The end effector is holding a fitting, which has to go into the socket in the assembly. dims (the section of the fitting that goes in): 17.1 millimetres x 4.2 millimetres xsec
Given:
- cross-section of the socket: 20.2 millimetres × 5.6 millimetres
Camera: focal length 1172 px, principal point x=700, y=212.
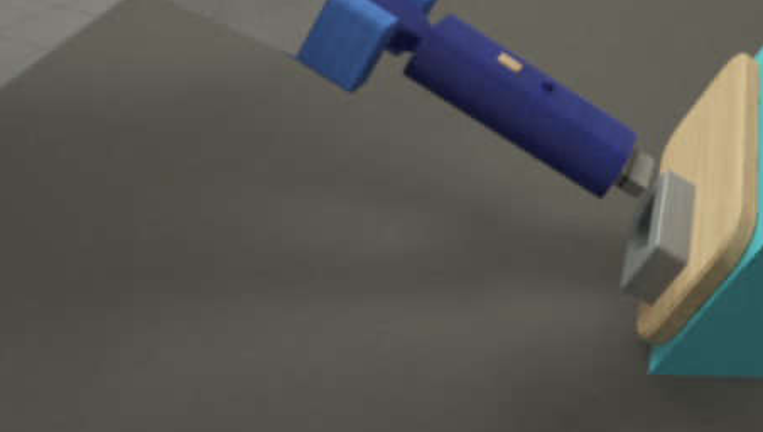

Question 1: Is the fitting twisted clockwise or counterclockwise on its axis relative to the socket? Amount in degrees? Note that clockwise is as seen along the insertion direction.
counterclockwise, 9.8°

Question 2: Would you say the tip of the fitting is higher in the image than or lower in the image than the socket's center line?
higher

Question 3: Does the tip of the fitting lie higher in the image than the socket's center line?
yes

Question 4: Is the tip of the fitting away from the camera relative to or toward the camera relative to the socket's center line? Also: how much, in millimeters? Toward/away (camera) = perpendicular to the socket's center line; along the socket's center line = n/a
away, 6.6 mm

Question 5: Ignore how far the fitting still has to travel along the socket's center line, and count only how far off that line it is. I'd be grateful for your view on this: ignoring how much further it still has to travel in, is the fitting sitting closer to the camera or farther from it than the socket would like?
farther

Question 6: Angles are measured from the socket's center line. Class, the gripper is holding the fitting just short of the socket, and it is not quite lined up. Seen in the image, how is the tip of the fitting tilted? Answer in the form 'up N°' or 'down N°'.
down 1.8°

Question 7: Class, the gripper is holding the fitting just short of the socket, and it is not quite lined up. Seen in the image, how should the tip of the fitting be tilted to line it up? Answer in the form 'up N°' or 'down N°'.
up 1.8°

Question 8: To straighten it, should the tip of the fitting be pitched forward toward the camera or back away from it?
The tip should be pitched back away from the camera.

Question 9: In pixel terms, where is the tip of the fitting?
x=645, y=182

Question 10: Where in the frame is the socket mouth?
x=644, y=226

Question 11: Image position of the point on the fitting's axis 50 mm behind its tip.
x=424, y=41

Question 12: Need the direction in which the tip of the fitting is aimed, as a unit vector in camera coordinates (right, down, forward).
[0.83, 0.53, 0.16]

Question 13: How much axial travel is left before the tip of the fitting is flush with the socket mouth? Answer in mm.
2.7 mm

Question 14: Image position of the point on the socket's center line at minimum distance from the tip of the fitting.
x=632, y=219

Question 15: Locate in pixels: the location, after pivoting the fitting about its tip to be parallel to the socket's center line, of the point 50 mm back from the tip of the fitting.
x=418, y=47

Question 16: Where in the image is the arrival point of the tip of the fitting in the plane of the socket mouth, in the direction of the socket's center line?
x=656, y=189
